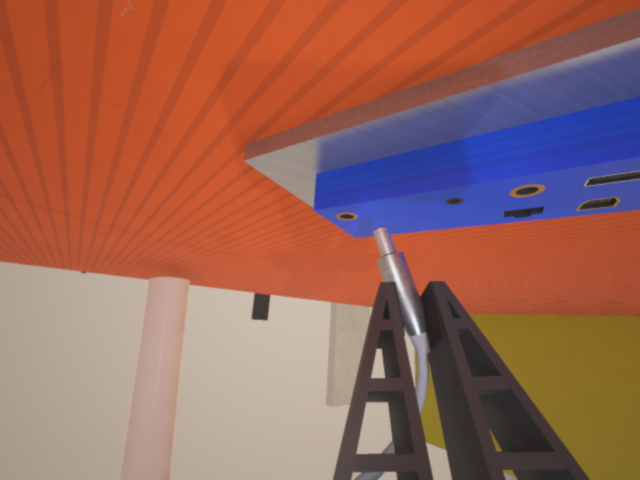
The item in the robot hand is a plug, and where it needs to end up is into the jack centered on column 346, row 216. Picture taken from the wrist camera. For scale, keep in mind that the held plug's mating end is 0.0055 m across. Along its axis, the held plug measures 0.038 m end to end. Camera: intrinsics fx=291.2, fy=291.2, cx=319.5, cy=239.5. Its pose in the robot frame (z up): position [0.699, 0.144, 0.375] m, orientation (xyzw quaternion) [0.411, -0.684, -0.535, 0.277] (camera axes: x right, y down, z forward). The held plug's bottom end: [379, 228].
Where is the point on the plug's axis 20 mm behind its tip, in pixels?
[398, 281]
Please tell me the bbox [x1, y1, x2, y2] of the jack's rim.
[339, 214, 354, 219]
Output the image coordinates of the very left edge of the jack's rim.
[339, 216]
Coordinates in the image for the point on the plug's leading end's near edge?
[380, 226]
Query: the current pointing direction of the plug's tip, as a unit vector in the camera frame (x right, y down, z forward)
[-0.27, -0.93, 0.26]
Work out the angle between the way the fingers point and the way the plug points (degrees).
25
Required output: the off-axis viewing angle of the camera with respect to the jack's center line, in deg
69
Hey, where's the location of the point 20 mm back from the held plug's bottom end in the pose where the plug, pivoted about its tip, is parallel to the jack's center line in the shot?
[379, 283]
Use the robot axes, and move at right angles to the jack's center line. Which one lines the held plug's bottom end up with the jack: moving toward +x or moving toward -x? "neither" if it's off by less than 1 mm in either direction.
-x
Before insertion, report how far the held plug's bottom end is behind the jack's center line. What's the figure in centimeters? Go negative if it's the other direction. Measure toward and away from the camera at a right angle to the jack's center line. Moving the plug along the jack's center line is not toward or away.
-1.34
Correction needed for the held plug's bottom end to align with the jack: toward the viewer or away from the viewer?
Away
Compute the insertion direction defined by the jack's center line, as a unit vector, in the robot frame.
[0.00, 0.00, -1.00]
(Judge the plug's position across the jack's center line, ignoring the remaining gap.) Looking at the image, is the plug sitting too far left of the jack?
No
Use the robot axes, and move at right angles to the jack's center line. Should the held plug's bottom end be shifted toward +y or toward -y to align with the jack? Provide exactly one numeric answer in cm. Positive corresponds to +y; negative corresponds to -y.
1.69
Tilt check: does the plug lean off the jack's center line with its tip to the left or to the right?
Left
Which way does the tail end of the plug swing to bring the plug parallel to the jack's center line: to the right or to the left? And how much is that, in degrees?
19° left
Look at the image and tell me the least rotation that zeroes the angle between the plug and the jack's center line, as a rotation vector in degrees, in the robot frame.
[-17, 10, 0]
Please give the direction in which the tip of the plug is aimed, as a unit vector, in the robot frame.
[0.17, 0.29, -0.94]
